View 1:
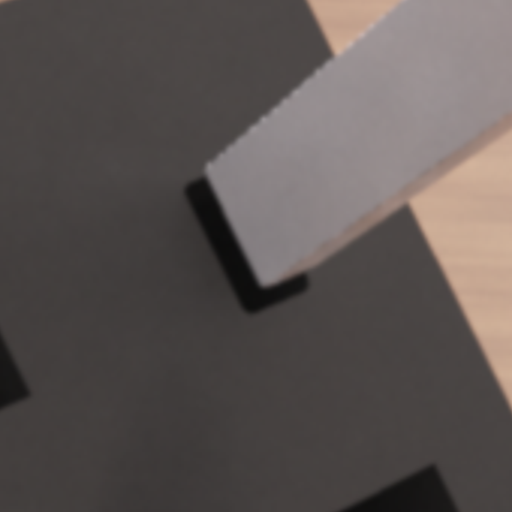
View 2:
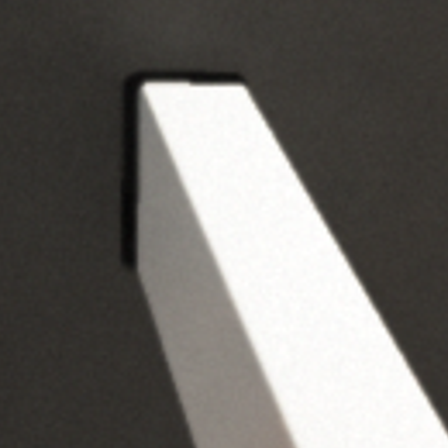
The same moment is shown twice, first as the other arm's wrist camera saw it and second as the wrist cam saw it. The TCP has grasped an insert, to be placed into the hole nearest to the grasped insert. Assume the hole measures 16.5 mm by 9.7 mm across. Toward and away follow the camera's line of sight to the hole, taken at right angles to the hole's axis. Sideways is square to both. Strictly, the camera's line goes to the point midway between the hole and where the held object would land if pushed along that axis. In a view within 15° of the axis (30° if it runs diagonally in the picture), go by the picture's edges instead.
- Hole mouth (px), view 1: (247, 237)
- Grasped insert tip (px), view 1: (258, 219)
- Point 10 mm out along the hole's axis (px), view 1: (286, 207)
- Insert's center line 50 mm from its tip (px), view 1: (494, 37)
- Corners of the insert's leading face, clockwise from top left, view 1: (206, 174), (255, 155), (309, 263), (261, 284)
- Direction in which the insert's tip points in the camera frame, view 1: [-0.42, 0.24, 0.88]
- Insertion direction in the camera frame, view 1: [-0.42, 0.24, 0.87]
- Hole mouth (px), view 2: (184, 176)
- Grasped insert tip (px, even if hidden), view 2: (189, 177)
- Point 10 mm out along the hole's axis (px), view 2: (199, 209)
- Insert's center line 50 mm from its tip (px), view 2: (283, 390)
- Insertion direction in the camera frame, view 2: [0.01, -0.09, 1.00]
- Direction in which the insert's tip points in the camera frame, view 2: [0.01, -0.09, 1.00]
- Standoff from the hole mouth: 0.37 cm
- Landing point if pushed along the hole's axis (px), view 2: (184, 165)
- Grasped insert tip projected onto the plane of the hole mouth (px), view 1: (243, 230)

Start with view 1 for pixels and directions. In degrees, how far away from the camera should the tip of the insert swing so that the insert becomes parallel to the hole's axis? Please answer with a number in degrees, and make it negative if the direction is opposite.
0
